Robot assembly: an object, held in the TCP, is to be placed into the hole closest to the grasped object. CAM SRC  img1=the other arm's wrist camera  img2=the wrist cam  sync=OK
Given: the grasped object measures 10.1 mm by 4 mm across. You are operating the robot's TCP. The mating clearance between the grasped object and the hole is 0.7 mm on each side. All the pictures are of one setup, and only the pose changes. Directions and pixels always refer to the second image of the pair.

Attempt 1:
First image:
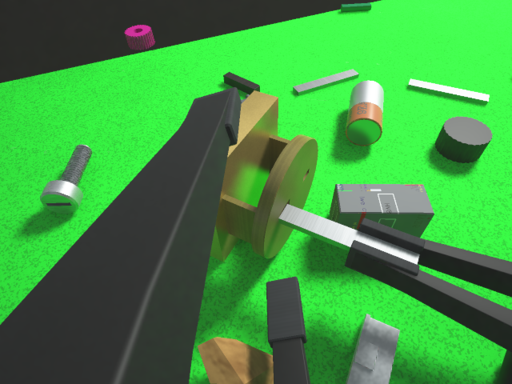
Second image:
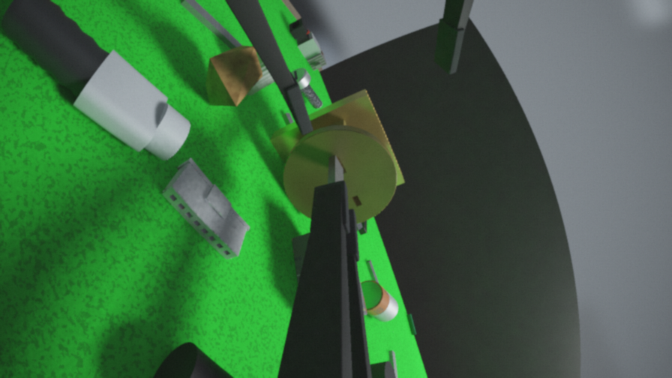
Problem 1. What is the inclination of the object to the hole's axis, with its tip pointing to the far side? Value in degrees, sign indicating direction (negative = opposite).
0
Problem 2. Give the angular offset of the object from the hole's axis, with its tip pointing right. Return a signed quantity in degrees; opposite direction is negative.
-1
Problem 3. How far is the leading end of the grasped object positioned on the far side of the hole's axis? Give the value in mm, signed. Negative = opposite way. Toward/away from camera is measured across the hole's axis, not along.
-2
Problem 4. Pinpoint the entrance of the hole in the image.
x=337, y=166

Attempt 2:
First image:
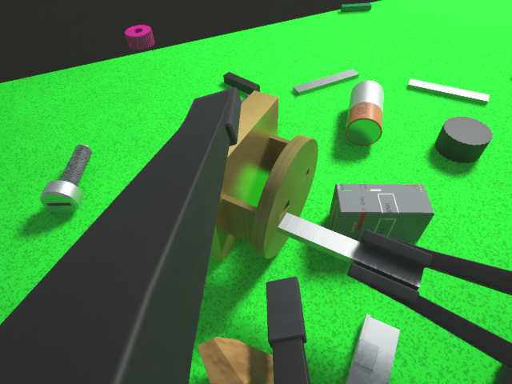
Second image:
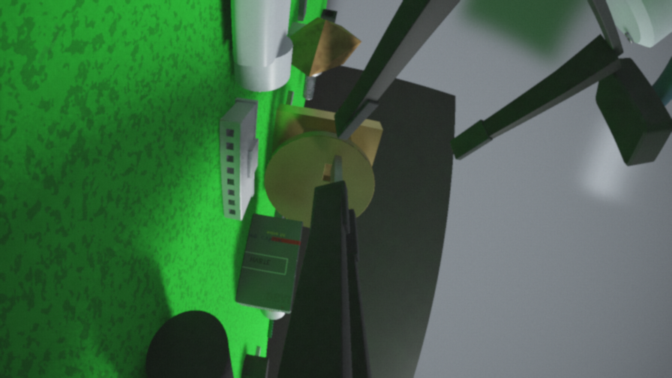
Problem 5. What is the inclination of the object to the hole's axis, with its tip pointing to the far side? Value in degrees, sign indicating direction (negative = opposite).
0
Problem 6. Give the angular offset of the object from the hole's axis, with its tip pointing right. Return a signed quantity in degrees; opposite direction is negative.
0
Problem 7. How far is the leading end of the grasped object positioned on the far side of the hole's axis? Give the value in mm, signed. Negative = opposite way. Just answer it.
-9
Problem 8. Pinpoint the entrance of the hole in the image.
x=328, y=173

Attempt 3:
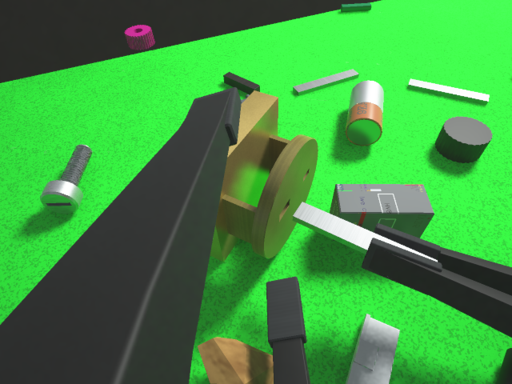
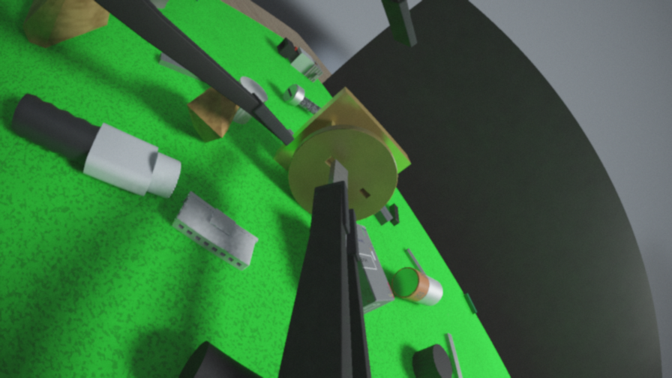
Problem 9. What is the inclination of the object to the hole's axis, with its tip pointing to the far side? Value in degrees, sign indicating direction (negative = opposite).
2
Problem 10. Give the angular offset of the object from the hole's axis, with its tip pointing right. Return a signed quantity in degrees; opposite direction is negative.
2
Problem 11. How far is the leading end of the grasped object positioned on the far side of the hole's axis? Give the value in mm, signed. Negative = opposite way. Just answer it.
-3
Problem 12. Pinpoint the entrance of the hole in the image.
x=335, y=165
